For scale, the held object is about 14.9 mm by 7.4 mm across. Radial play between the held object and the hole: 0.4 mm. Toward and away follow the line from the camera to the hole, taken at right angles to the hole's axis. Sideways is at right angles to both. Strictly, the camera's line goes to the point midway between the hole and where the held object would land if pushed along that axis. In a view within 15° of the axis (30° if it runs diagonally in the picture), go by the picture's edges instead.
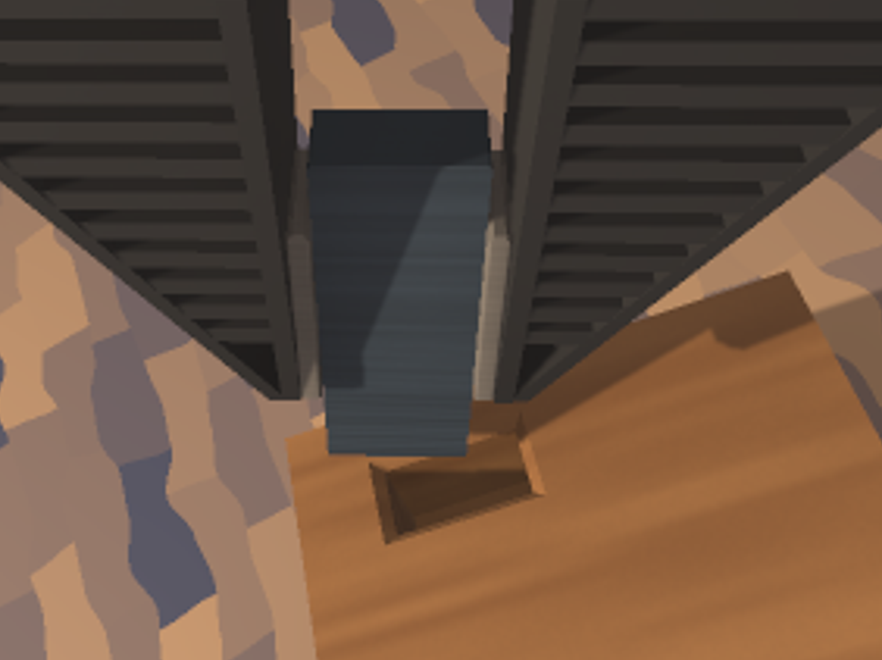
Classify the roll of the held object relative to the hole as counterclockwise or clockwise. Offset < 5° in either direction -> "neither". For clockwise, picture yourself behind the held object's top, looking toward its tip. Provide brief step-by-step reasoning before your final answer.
Across its tip, its midline runs from (329, 427) to (465, 429)
Matched to the hole, that would run from (330, 438) to (463, 418)
So it's rolled about 11° clockwise
Final answer: clockwise
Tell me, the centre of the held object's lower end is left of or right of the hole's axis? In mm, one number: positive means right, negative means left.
-2.6
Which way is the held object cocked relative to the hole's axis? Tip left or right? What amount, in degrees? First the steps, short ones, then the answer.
Tip at (397, 428)
30 mm back along its center line: (398, 241)
If it were straight, that would be at (299, 269)
The difference has a component of 99.6 px right
At about 11.09 px/mm, that's 99.6 / 11.09 = 9.0 mm
Its top leans asin(9.0 / 30) = 17° that way, so its tip points left
Final answer: 17° left
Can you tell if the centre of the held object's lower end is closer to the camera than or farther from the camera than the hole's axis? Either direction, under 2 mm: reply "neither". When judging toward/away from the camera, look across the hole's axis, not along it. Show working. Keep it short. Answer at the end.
Tip at (397, 428), hole at (453, 477)
Gap along the axis ≈ 4.7 mm
Pushed straight in, it lands at (409, 448)
Its miss has a component of 47.6 px farther from the camera
Scale that way ≈ 7.79 px/mm
Offset = 47.6 / 7.79 = 6.1 mm
Final answer: farther
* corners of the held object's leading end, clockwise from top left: (331, 400), (464, 401), (466, 458), (328, 456)
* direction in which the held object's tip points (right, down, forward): [0.01, 0.66, 0.75]
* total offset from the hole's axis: 6.6 mm
